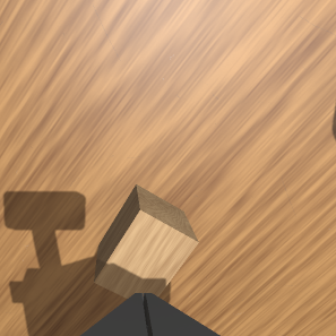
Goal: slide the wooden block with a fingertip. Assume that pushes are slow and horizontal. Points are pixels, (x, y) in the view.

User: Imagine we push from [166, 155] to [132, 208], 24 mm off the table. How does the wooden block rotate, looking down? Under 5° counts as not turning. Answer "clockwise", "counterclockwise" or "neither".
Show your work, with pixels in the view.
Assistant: In the view, it goes mostly down.
The center of mass is at [142, 244]. Projected to the push's height, it's at [141, 240].
The push's line passes left of the center of mass.
Pushing down, left of the center of mass, turns it counterclockwise.
Answer: counterclockwise
